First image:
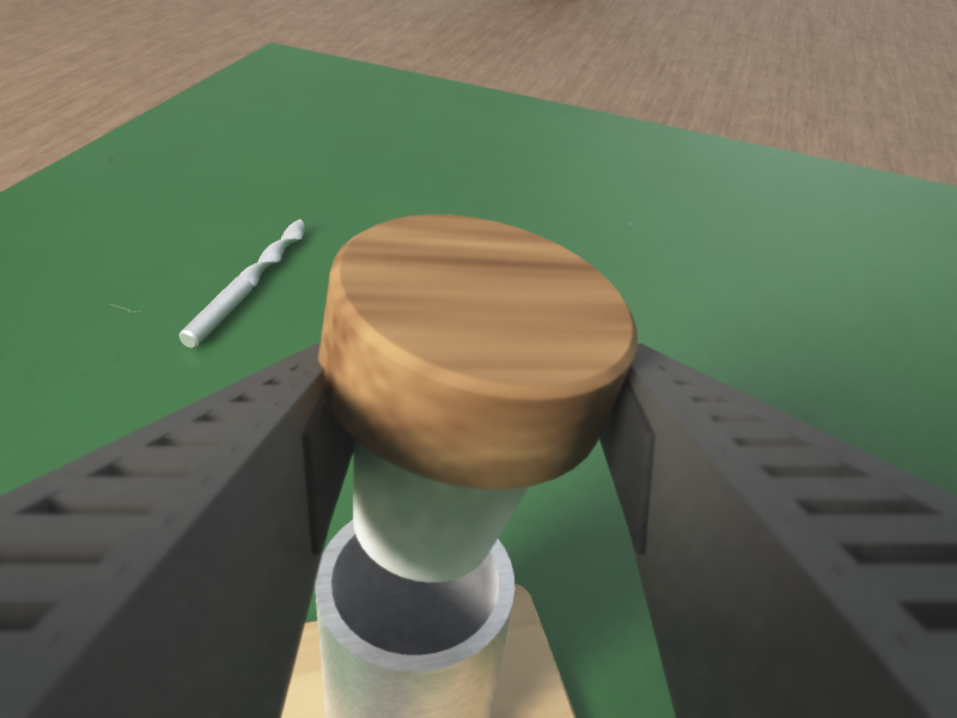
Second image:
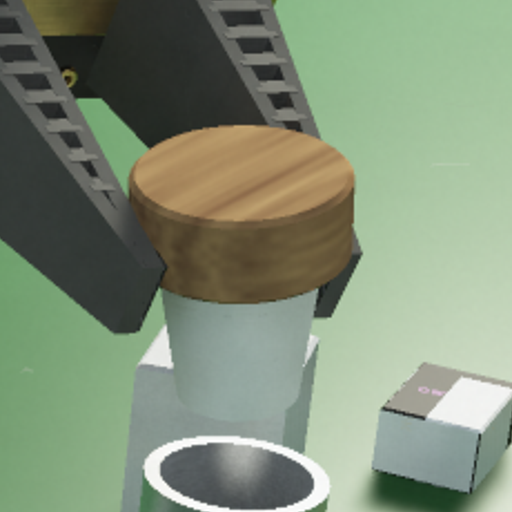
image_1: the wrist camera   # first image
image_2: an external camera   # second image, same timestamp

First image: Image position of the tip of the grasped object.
x=424, y=523
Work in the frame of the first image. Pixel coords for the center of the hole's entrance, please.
x=416, y=578
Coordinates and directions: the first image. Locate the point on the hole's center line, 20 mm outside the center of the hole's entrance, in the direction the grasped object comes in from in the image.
x=420, y=498
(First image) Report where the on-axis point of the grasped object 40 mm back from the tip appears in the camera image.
x=485, y=304
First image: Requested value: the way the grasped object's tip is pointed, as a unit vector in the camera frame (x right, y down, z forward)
[-0.22, 0.78, 0.59]
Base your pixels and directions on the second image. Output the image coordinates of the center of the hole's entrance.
x=236, y=476
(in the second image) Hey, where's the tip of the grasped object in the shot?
x=237, y=389
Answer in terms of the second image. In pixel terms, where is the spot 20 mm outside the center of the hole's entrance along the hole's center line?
x=249, y=372
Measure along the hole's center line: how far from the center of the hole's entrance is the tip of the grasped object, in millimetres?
16.2 mm
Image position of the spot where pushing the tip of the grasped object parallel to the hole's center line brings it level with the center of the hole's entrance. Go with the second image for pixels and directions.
x=227, y=473
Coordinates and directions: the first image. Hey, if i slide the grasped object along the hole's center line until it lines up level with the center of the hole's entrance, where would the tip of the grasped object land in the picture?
x=420, y=586
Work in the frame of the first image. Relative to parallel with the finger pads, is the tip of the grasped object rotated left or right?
Left
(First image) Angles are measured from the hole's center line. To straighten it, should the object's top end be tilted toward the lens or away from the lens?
Toward the lens, 3 degrees.
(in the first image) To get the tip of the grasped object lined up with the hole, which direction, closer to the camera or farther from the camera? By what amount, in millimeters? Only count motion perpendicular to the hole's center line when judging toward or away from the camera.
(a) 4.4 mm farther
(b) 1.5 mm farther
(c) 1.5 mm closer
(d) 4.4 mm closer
b
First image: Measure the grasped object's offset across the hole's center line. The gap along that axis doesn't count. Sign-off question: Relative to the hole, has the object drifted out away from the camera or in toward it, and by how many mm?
In toward the camera, 1.5 mm
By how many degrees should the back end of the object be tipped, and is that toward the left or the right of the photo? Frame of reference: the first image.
8°, toward the left.
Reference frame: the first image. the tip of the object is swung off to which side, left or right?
left
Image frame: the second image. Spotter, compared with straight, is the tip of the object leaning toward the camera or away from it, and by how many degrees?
Away from the camera, 7°
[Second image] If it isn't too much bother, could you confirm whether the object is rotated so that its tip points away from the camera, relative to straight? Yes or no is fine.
Yes
